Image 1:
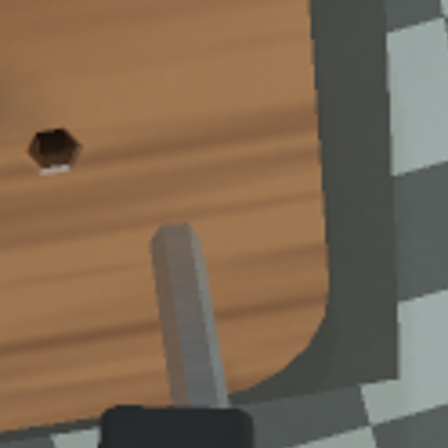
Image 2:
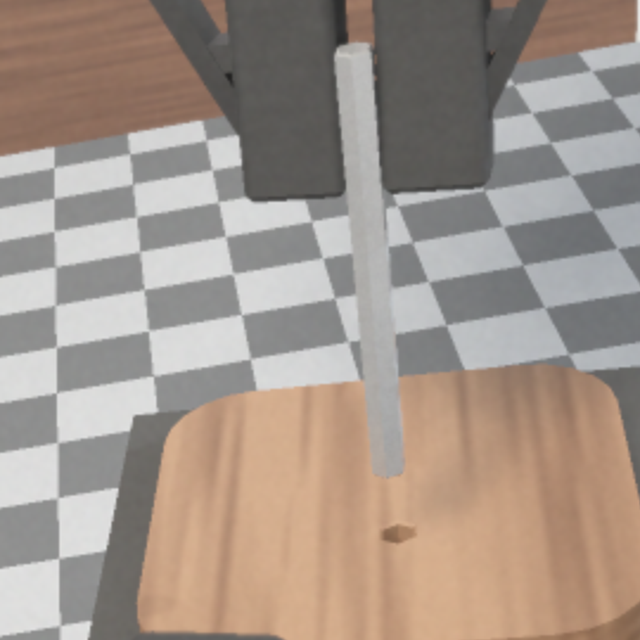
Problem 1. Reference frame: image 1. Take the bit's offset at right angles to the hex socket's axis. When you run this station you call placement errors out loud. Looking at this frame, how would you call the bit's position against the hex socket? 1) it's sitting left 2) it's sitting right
2

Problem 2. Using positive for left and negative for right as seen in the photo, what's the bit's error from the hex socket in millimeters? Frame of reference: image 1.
-6.8 mm

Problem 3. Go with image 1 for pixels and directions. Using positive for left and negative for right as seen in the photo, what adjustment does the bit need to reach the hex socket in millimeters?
+6.8 mm

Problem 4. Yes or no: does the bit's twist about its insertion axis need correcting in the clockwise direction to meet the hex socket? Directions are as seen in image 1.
No

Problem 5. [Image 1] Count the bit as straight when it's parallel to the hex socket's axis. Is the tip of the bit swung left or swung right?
It's swung right.
